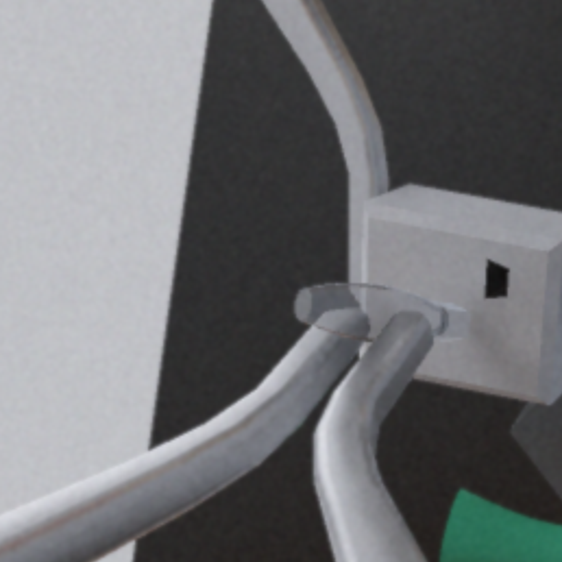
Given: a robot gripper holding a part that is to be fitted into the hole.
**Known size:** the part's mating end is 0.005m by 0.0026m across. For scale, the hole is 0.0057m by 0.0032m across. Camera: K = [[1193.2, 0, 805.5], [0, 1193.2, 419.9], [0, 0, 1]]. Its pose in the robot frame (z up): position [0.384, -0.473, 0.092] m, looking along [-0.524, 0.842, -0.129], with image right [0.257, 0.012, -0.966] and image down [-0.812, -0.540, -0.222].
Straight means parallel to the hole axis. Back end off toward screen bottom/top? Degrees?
Toward screen top, 18°

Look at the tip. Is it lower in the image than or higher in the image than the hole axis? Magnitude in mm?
5.7 mm lower

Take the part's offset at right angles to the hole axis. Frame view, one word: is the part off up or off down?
down

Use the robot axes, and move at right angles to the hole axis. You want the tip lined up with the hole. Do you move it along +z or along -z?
-z

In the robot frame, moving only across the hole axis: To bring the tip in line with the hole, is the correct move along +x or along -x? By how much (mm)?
6.8 mm +x

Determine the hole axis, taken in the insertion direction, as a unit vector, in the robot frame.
[-0.17, 0.97, -0.17]

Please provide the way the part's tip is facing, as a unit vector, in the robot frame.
[-0.48, 0.86, -0.15]

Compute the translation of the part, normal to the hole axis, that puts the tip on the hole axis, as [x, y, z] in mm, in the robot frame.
[6.8, 0.7, -3.1]

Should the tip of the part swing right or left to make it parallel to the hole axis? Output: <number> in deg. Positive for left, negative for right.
-5

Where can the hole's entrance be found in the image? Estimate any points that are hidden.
(497, 280)

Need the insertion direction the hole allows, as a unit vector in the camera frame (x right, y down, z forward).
[0.13, -0.35, 0.93]

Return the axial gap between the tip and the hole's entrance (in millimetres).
1.6

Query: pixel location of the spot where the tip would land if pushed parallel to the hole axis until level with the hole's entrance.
(467, 321)

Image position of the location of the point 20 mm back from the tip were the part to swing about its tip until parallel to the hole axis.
(396, 370)

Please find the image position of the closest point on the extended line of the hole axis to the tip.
(492, 283)
